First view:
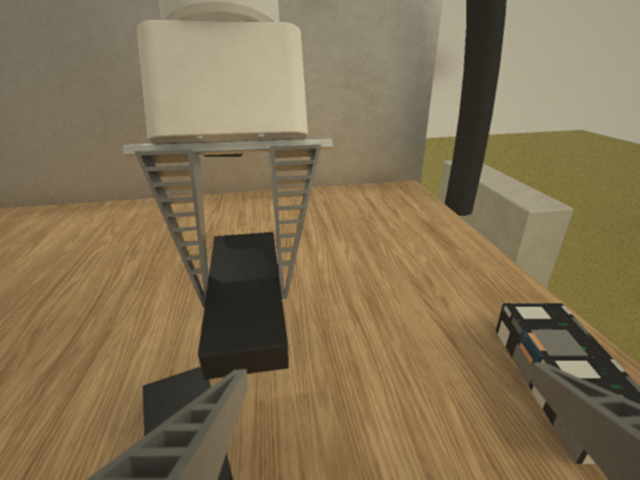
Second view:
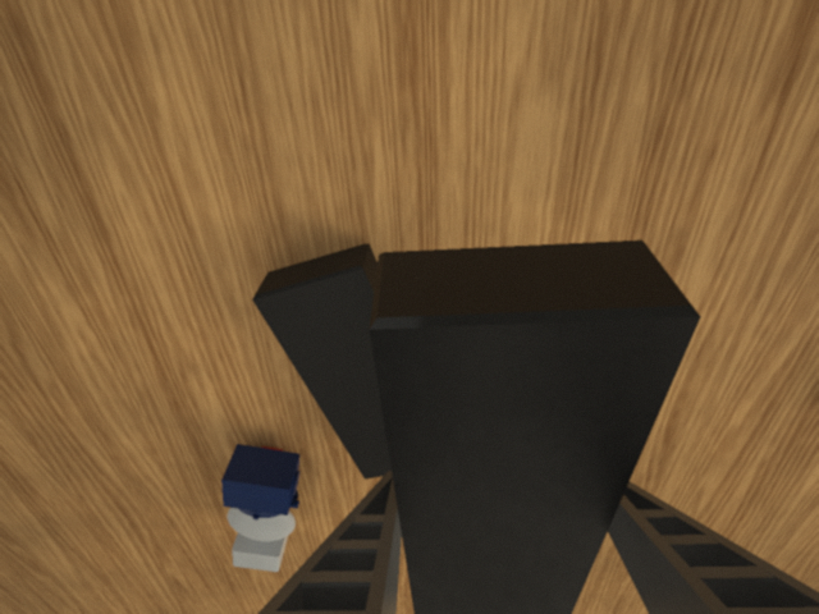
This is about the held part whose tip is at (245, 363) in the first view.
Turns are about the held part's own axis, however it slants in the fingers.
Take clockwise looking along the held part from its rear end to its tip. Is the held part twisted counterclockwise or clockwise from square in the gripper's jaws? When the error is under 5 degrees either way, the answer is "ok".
ok
